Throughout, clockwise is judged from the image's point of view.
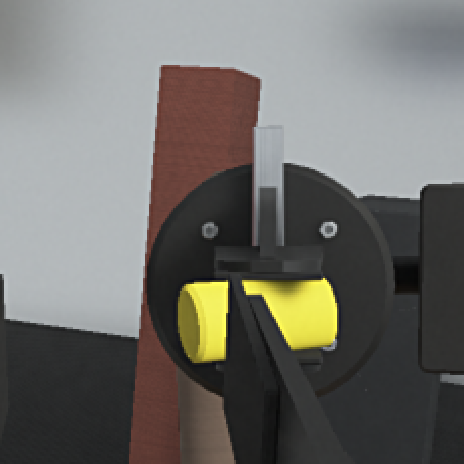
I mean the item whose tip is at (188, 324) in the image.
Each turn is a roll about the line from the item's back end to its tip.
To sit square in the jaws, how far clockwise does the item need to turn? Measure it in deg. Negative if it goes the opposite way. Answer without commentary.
+10
